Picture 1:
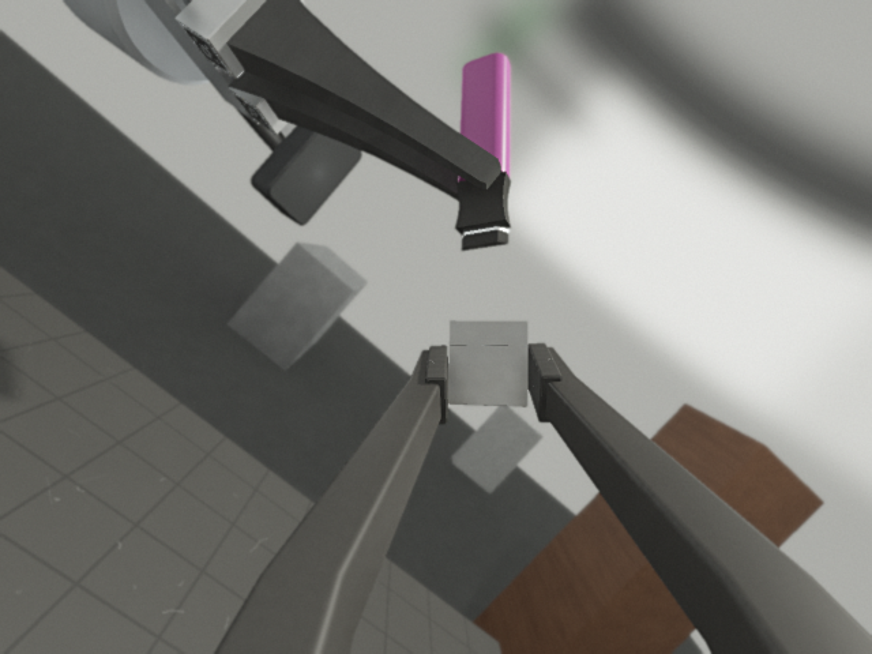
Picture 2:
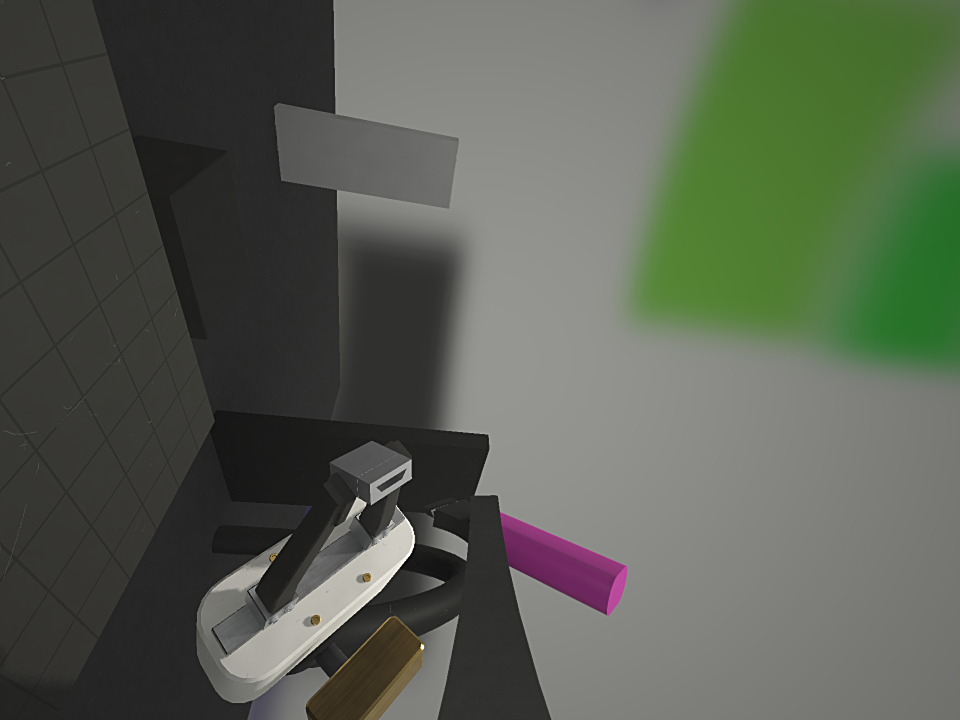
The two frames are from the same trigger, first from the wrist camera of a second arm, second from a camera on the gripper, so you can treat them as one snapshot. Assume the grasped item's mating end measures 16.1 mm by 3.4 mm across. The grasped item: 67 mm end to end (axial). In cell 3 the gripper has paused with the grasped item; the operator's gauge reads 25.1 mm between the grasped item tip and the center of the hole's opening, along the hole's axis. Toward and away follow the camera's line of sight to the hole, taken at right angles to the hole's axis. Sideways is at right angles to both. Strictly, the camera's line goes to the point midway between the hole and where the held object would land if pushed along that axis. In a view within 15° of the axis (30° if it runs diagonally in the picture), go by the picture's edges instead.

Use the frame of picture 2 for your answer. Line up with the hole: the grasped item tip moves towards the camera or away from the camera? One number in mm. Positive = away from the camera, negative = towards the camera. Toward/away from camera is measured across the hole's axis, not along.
3

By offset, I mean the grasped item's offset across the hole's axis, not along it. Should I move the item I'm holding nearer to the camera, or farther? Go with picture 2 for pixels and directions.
I should move it farther.

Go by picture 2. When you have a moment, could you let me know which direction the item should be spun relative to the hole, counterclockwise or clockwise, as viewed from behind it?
Counterclockwise

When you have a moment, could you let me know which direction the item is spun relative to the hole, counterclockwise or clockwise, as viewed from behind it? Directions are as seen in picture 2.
Clockwise

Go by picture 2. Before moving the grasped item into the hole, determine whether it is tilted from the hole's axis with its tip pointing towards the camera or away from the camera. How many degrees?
Away, 2 deg

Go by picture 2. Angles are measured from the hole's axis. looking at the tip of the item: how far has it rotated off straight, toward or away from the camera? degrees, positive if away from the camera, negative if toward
+2°

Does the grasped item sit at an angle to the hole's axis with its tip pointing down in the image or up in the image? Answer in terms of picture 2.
Down
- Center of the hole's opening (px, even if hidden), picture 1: [488, 323]
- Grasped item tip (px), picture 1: [482, 246]
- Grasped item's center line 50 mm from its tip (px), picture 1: [485, 109]
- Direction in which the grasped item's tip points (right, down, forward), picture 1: [-0.04, 0.97, -0.24]
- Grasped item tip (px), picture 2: [436, 506]
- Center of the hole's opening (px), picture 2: [392, 481]
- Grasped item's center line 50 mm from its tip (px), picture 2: [563, 564]
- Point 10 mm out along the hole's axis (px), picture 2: [410, 491]
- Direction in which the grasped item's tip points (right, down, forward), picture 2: [-0.81, -0.17, 0.56]
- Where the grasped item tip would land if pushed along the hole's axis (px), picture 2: [387, 480]
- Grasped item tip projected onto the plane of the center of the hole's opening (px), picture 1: [481, 324]

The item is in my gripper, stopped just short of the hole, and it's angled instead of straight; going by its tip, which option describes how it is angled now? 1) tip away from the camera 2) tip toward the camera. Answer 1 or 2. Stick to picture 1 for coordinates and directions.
2

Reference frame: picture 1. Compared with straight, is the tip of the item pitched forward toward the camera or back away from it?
The tip is pitched forward toward the camera.

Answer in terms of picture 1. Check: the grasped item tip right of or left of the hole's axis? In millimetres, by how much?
Left, 2 mm

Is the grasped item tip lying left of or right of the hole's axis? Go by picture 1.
Left
